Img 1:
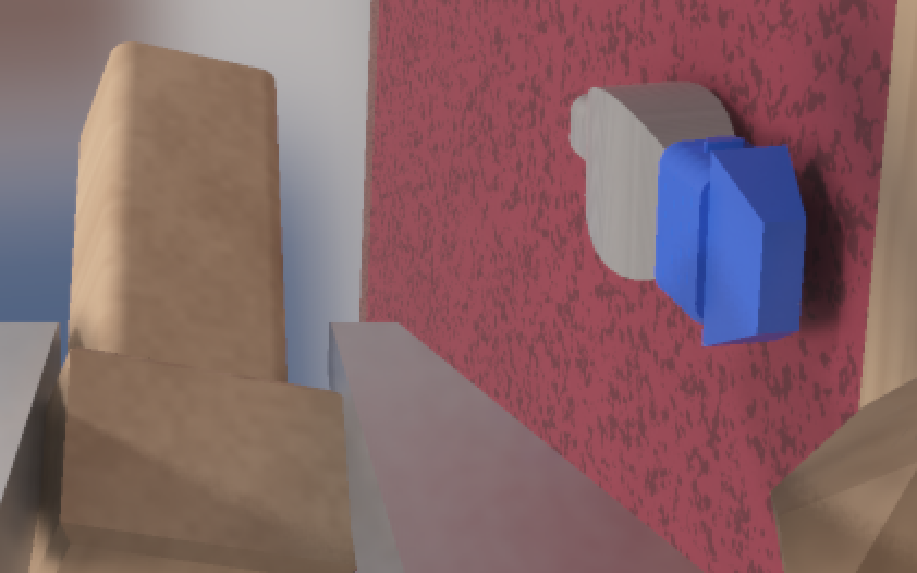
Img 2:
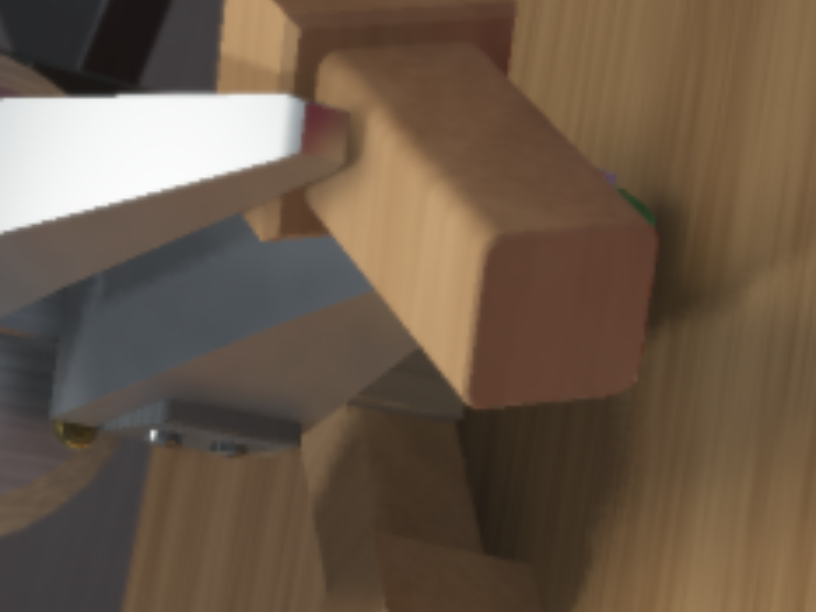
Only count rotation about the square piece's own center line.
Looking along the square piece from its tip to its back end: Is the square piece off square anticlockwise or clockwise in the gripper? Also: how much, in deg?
Anticlockwise, 17 degrees
